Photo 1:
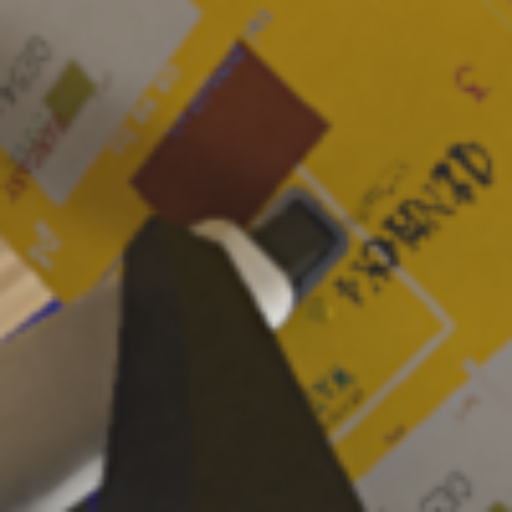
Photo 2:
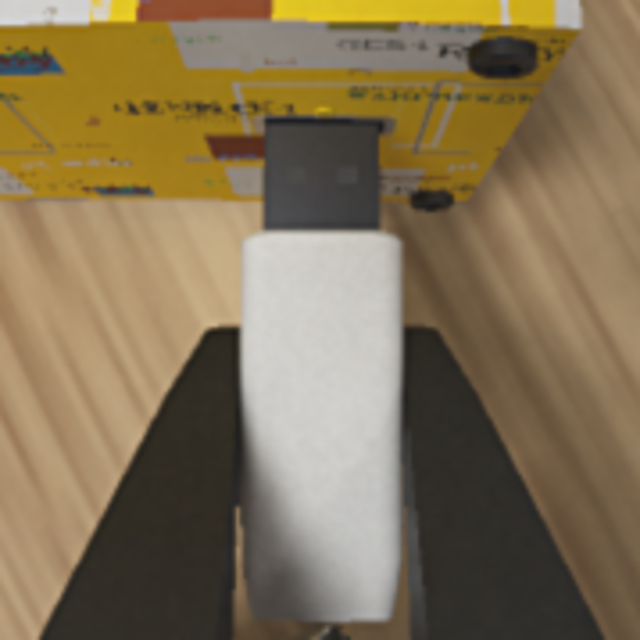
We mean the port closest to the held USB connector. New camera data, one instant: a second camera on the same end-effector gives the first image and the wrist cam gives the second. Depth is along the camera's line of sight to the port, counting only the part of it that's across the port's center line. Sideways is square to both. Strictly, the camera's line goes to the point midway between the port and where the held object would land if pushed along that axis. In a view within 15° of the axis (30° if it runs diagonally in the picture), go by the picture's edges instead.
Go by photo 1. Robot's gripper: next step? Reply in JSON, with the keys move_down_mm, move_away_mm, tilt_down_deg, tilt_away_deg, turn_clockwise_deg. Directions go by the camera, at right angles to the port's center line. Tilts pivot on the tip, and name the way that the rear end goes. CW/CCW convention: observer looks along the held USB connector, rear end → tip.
{"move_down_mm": 0.0, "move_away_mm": 0.3, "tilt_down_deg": 0, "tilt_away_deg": -1, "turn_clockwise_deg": 0}

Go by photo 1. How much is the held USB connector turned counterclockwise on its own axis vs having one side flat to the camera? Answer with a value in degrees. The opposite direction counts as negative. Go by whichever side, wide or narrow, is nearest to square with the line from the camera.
11
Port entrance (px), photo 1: (275, 265)
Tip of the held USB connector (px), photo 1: (276, 264)
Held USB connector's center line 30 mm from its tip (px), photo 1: (78, 401)
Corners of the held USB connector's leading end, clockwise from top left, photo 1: (297, 200), (335, 238), (255, 325), (220, 288)
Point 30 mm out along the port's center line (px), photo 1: (79, 398)
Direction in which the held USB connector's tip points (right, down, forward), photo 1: [0.55, -0.29, 0.78]
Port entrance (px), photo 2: (324, 125)
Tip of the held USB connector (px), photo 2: (321, 127)
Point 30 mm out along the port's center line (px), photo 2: (321, 413)
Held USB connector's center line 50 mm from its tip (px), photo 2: (321, 609)
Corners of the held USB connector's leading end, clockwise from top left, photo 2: (264, 121), (379, 121), (377, 133), (266, 133)
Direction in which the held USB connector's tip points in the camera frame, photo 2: [0.00, -0.99, 0.15]
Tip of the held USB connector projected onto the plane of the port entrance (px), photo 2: (321, 125)
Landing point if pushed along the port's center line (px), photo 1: (277, 263)
